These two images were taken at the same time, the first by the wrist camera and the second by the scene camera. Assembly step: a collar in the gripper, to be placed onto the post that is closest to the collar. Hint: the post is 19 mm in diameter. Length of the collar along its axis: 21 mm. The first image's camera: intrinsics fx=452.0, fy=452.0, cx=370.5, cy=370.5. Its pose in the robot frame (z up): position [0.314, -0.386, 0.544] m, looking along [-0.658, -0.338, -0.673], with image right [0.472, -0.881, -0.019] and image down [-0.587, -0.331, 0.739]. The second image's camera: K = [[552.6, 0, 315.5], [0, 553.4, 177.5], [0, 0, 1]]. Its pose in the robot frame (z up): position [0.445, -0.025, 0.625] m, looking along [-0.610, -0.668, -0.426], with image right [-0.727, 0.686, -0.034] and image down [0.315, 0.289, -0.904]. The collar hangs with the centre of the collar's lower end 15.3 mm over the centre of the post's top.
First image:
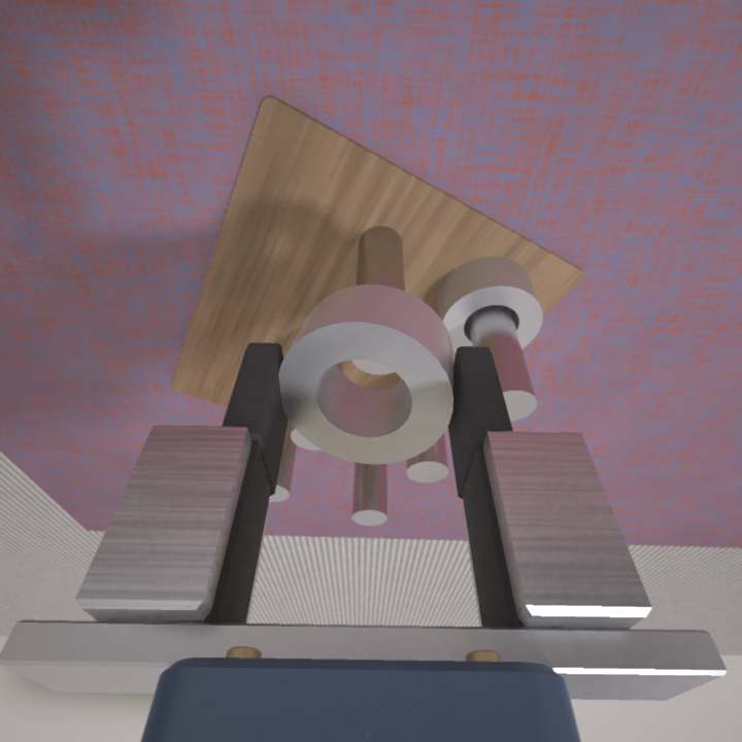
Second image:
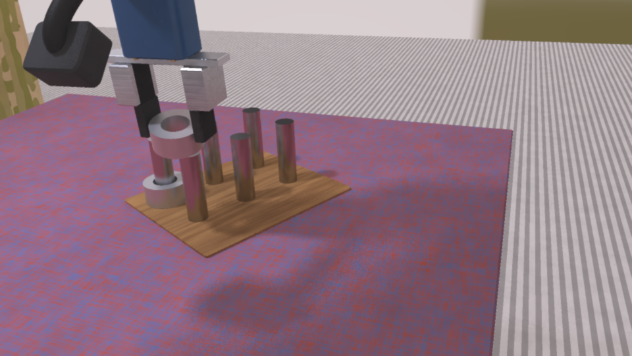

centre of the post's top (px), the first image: (379, 355)
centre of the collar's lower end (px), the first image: (375, 355)
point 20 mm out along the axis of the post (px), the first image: (379, 403)
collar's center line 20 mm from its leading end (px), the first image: (363, 398)
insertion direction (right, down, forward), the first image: [0.02, -0.74, 0.67]
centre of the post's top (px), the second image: (189, 153)
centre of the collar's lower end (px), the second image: (178, 143)
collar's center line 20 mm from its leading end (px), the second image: (175, 124)
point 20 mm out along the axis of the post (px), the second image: (186, 132)
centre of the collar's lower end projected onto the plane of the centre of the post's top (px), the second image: (181, 160)
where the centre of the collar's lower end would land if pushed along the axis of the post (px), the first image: (376, 319)
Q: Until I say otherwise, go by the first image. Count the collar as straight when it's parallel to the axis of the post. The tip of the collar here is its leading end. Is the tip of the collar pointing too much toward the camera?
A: No
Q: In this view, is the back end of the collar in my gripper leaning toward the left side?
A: Yes
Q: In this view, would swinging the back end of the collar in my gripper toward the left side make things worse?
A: Yes
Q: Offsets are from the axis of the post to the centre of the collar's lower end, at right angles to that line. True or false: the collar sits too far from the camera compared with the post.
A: False
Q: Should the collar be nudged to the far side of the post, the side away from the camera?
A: Yes
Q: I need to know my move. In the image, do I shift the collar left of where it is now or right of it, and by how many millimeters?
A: Right of it, 1 mm
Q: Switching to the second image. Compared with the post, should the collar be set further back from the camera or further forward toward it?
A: Further back
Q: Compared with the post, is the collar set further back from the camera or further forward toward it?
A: Further forward
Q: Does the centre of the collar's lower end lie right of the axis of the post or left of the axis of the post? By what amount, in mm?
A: left, 8 mm
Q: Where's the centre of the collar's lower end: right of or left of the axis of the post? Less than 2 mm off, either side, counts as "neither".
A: left
